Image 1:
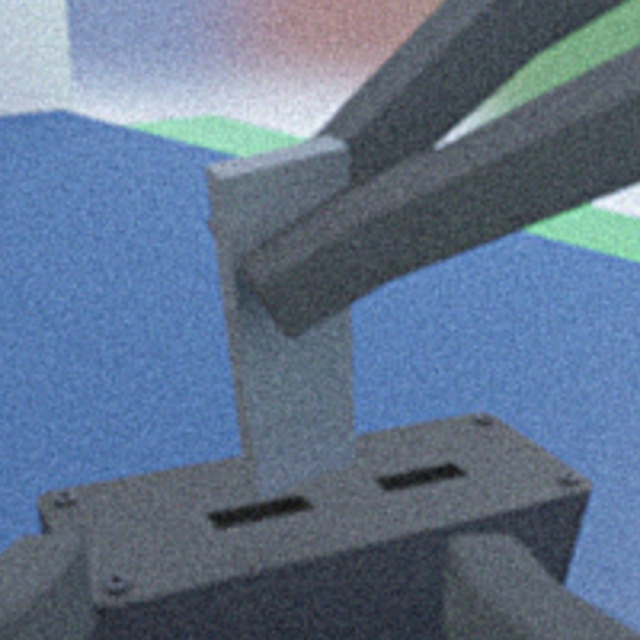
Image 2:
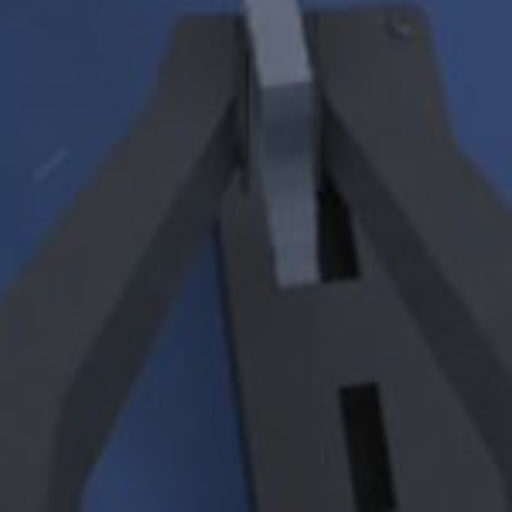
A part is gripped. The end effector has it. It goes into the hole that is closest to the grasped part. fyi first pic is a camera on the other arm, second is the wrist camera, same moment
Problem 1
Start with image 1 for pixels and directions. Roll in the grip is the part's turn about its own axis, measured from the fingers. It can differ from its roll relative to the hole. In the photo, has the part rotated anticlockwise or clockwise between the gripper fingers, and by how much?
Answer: It has rotated 7° anticlockwise between the fingers.

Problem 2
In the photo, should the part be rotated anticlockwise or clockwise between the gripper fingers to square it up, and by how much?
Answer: It should be rotated 7° clockwise between the fingers.

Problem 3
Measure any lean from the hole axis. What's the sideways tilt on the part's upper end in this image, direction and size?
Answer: Left, 7°

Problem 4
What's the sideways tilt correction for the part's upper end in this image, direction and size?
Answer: Right, 7°

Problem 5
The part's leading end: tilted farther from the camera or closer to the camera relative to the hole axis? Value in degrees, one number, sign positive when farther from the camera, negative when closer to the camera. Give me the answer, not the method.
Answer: 8

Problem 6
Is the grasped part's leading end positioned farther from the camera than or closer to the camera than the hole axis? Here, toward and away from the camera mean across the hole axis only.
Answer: Closer

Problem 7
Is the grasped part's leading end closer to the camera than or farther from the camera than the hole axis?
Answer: Closer

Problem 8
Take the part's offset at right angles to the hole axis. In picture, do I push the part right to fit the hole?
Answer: No

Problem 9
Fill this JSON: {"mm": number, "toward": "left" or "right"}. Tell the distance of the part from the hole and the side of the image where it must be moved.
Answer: {"mm": 7.9, "toward": "left"}
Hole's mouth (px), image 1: [260, 511]
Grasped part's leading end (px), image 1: [301, 473]
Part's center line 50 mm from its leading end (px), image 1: [282, 222]
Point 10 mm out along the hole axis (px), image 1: [262, 469]
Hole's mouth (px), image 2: [332, 219]
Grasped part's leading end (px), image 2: [287, 225]
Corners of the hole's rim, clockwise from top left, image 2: [303, 161], [342, 157], [361, 278], [321, 283]
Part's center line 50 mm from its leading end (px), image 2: [275, 56]
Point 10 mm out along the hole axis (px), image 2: [337, 202]
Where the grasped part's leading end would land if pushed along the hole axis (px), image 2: [283, 246]
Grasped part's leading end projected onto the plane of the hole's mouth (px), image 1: [297, 529]

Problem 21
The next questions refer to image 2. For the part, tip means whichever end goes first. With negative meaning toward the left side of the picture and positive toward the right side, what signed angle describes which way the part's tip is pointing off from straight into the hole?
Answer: +7°

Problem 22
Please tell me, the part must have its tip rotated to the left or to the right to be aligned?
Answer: To the left.

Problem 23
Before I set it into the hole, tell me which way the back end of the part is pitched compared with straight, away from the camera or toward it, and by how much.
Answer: Away from the camera by 8°

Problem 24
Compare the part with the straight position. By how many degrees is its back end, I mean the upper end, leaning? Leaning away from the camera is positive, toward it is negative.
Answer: +8°
